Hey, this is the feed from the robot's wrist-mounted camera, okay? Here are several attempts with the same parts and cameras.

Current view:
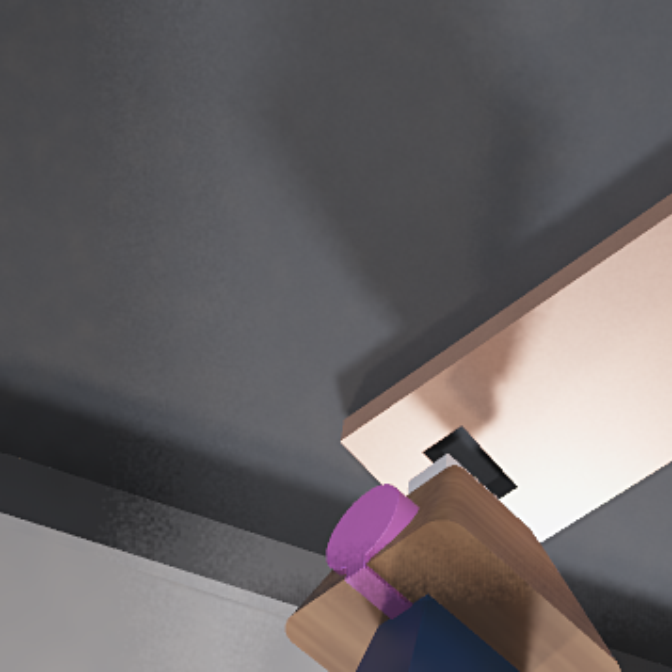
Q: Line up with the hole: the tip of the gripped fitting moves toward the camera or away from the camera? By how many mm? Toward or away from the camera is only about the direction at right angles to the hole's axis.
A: away, 2 mm
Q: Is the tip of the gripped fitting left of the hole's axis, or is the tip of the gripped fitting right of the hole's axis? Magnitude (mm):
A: left, 2 mm
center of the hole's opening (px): (470, 469)

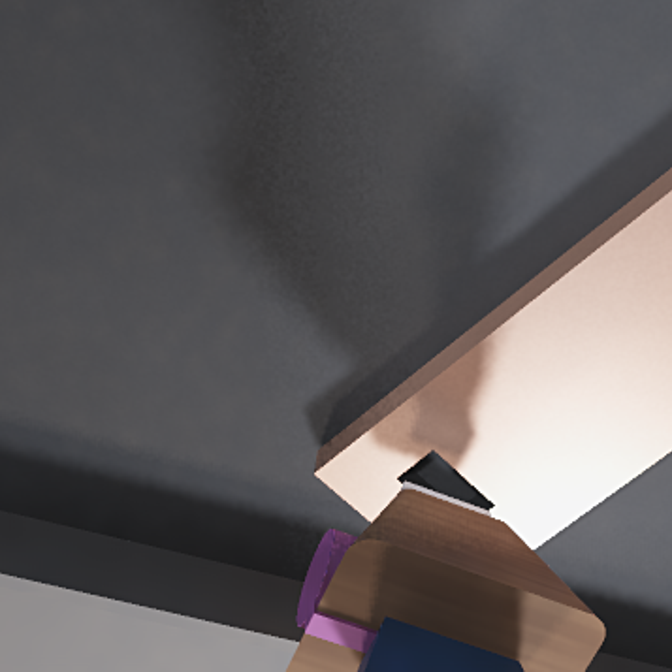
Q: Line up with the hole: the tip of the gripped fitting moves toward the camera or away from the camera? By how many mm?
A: away, 1 mm
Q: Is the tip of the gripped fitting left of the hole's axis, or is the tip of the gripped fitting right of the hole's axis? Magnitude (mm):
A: left, 1 mm
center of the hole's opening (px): (446, 492)

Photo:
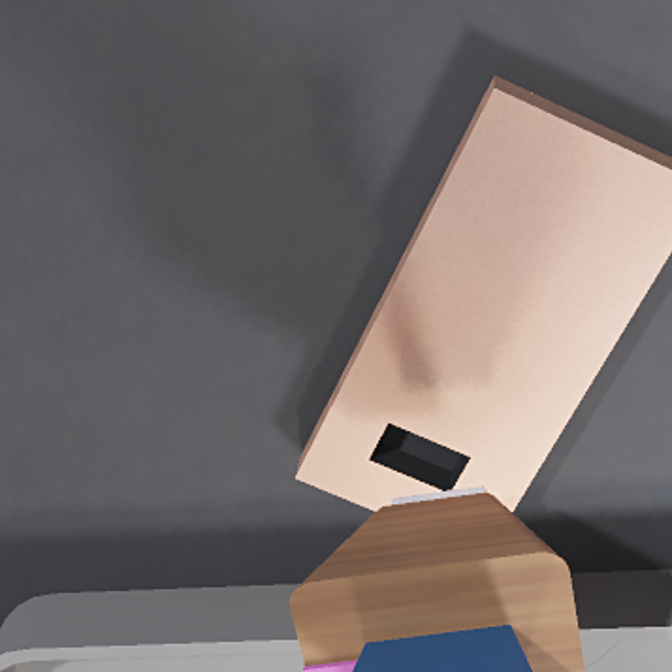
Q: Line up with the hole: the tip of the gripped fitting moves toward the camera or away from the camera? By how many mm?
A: 0 mm
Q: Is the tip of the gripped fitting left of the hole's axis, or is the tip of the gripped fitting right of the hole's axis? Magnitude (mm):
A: right, 4 mm
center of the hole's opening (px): (419, 458)

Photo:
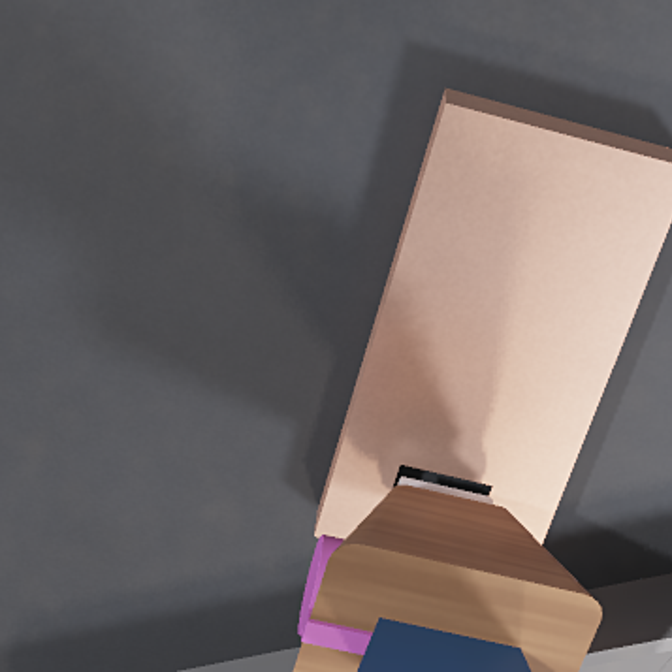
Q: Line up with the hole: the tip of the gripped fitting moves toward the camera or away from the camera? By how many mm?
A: 0 mm
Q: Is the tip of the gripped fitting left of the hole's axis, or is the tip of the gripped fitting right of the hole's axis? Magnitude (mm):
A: 0 mm
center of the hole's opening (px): (439, 495)
